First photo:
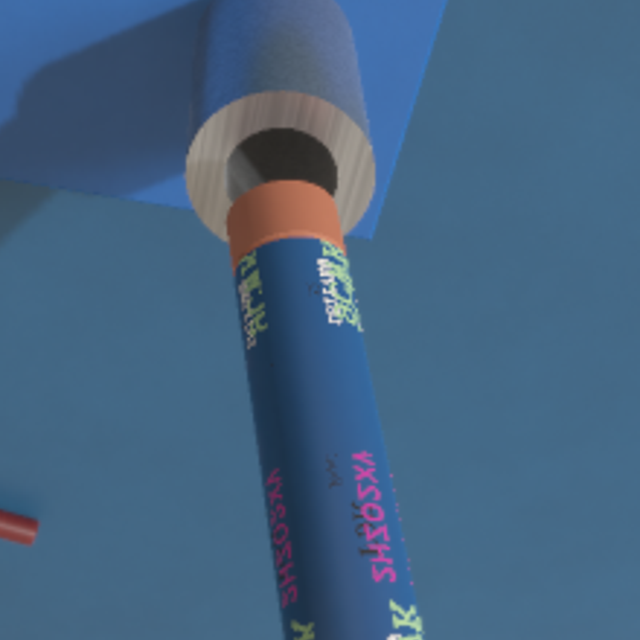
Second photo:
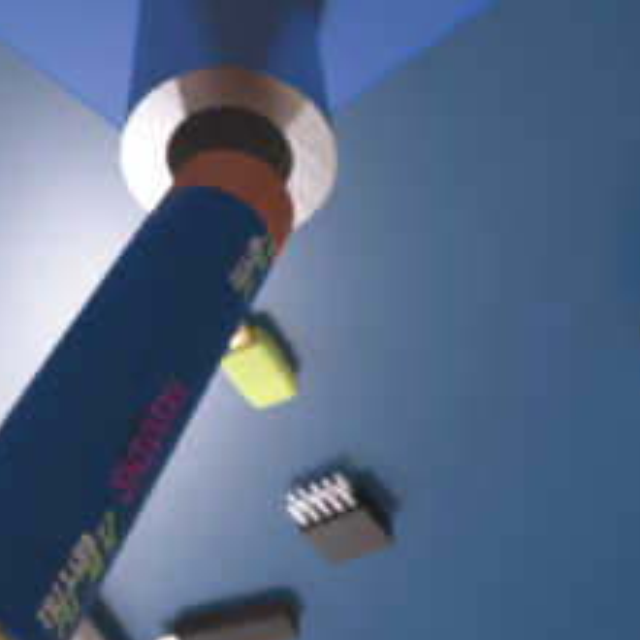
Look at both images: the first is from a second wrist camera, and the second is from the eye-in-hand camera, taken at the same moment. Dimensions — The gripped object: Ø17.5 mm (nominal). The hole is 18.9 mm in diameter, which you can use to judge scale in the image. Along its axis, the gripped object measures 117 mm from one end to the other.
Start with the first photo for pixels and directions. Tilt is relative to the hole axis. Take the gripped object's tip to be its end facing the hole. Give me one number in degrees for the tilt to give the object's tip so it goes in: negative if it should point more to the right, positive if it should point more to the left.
-5°
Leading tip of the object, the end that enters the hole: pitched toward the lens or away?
Toward the lens
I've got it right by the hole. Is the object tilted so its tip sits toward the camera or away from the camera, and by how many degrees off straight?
Tip toward the camera, 17°
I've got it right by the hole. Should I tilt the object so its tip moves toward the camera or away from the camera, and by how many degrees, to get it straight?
Tip away from the camera, 17°
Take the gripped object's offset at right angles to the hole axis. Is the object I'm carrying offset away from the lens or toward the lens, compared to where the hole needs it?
It's offset toward the lens.
